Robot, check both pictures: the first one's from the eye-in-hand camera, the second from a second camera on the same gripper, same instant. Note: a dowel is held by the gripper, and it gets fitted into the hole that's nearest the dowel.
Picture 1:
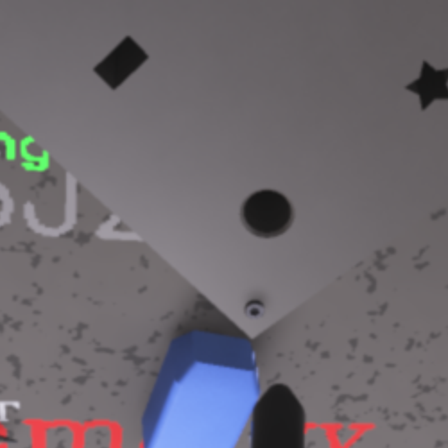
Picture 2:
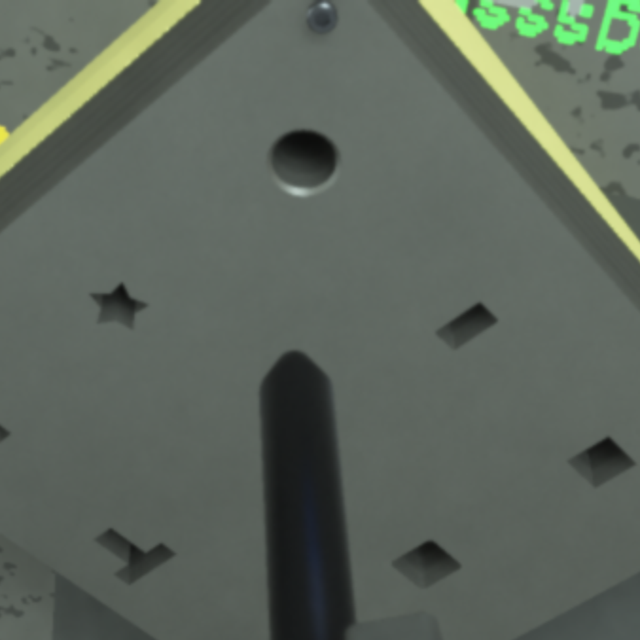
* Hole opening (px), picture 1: [267, 213]
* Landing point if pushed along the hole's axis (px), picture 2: [297, 145]
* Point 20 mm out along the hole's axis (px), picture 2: [303, 246]
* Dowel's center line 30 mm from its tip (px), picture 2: [307, 548]
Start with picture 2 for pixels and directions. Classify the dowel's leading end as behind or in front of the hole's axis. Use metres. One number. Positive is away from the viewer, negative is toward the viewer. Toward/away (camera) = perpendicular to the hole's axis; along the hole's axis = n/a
-0.0027
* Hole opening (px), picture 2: [304, 163]
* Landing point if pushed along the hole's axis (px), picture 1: [271, 226]
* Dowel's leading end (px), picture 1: [279, 393]
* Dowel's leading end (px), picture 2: [294, 364]
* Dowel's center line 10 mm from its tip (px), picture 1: [277, 436]
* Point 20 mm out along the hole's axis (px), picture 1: [269, 276]
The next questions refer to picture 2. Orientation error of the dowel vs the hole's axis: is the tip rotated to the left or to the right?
Left
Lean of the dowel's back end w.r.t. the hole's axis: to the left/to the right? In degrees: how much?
Right, 3 deg
